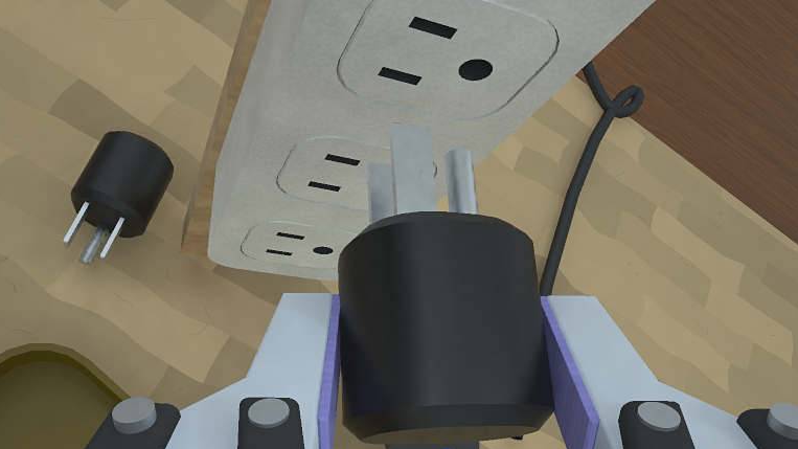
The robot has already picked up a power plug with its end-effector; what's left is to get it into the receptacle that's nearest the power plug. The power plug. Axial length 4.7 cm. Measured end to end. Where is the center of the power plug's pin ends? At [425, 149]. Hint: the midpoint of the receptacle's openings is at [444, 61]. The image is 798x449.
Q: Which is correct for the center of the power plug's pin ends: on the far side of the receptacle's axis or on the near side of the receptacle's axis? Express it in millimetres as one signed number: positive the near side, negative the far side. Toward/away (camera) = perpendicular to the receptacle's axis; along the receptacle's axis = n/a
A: -7

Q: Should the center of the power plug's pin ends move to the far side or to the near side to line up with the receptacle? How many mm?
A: near side, 7 mm

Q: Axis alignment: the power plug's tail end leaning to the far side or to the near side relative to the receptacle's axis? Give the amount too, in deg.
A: far side, 1°

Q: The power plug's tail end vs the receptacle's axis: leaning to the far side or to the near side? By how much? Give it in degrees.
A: far side, 1°

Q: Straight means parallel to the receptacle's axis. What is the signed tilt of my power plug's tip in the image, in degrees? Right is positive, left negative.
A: -3°

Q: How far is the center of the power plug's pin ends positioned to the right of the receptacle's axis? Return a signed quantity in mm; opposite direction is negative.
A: -3

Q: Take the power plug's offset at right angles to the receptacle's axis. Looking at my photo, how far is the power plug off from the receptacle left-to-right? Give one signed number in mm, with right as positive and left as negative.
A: -3 mm

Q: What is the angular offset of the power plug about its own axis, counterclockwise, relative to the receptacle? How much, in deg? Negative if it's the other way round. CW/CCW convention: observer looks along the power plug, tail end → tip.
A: 5

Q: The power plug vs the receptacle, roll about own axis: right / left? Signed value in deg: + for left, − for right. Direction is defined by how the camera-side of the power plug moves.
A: 5

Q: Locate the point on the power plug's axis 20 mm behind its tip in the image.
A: [434, 261]

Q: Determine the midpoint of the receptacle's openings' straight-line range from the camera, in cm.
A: 11.5 cm

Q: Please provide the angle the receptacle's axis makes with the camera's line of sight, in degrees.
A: 52°

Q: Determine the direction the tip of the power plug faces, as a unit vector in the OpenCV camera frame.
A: [-0.05, -0.95, 0.32]

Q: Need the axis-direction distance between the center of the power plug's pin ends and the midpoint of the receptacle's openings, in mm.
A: 12 mm

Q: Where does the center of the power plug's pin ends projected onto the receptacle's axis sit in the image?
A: [445, 126]

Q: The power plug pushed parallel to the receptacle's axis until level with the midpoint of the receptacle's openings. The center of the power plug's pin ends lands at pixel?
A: [424, 87]
